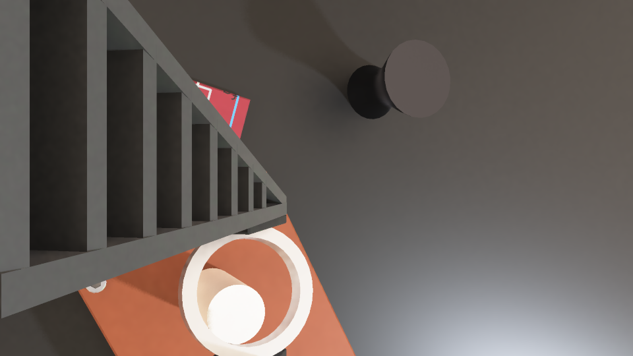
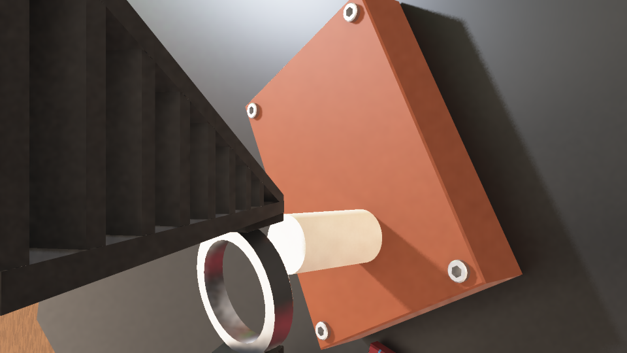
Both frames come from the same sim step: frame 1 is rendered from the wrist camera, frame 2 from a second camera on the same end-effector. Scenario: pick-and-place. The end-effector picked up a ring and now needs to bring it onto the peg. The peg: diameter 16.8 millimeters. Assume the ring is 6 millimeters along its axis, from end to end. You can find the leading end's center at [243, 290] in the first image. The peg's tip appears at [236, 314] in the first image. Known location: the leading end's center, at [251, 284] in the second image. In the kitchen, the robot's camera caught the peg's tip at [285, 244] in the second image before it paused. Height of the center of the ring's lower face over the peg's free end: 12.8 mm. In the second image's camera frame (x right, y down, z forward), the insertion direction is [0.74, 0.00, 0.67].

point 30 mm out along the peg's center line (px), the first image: [271, 343]
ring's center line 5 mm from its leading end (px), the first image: [249, 291]
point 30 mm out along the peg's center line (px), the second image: [190, 254]
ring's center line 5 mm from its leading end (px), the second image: [235, 290]
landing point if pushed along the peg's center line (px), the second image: [289, 278]
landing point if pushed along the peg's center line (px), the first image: [230, 282]
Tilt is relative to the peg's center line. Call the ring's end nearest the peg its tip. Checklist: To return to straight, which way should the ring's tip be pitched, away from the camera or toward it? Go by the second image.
The tip should be pitched 2° away from the camera.
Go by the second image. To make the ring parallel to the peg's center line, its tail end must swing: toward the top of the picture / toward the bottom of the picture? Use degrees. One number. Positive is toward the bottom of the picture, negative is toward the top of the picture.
-9
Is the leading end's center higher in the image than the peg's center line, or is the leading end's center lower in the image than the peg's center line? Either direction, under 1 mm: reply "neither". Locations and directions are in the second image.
lower
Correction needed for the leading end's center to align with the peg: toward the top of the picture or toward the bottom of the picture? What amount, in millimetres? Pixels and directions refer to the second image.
up, 9.4 mm
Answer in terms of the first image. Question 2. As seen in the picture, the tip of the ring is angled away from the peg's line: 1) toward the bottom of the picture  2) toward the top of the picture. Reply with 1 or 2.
1
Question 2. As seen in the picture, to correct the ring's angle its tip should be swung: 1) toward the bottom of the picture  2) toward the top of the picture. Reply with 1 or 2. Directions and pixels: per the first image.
2
